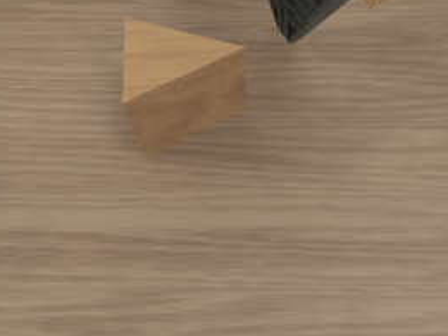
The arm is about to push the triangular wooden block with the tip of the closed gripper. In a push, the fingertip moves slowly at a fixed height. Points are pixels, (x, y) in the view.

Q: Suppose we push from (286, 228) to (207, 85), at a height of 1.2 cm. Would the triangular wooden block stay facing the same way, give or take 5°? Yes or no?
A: No
